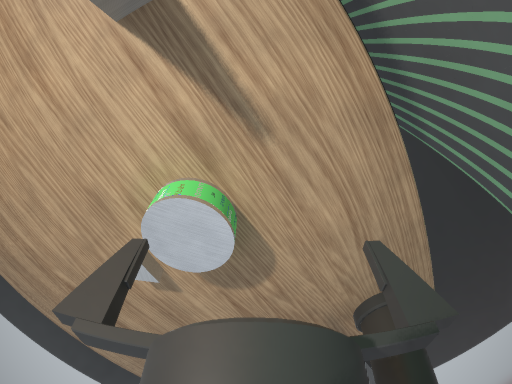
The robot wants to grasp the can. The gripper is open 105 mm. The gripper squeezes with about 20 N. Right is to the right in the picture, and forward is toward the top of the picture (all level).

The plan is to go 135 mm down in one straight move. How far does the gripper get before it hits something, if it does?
About 115 mm
